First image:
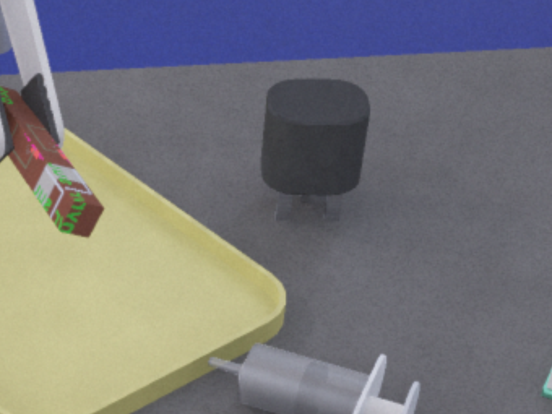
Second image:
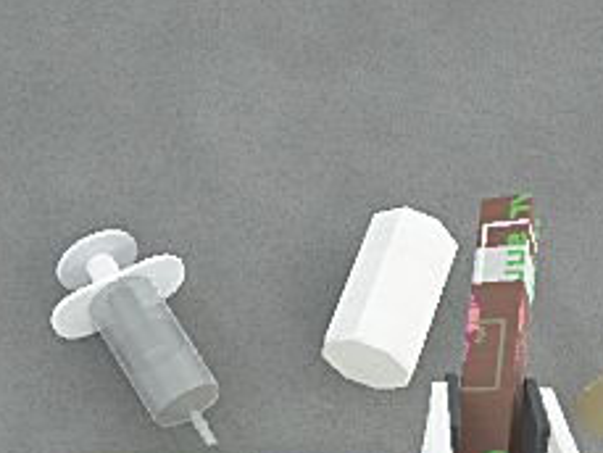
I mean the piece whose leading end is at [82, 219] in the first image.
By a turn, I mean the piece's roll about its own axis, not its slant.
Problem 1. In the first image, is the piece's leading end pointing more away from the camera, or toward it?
toward
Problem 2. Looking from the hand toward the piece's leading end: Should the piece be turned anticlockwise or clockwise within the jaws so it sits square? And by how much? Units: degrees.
19° clockwise
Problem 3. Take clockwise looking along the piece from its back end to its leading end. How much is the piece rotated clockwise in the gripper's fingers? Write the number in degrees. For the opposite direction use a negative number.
-19
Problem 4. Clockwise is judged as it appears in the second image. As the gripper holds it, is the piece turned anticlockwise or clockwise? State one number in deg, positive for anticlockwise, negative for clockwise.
19
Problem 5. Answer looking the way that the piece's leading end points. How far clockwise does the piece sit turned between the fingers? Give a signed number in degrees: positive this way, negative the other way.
-19
